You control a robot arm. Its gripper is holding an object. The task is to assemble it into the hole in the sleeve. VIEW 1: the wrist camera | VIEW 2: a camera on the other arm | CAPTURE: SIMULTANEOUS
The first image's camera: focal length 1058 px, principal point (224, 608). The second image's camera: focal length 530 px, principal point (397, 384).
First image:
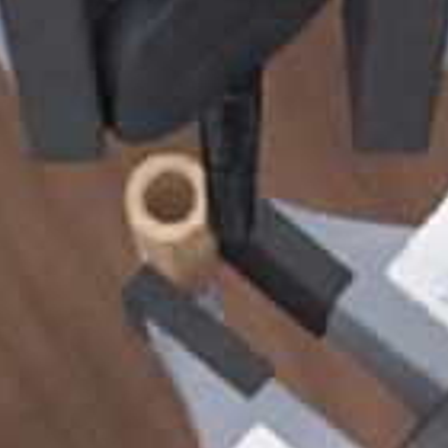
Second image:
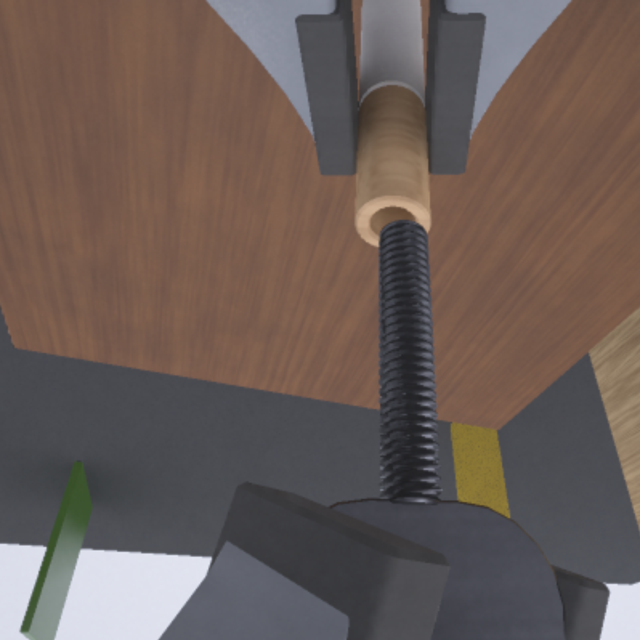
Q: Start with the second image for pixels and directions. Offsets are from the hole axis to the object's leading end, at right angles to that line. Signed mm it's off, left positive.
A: -1 mm

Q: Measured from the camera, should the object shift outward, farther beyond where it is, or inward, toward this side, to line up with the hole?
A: Outward

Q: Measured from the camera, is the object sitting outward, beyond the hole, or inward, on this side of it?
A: Inward

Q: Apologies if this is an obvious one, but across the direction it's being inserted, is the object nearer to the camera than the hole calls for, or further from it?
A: nearer
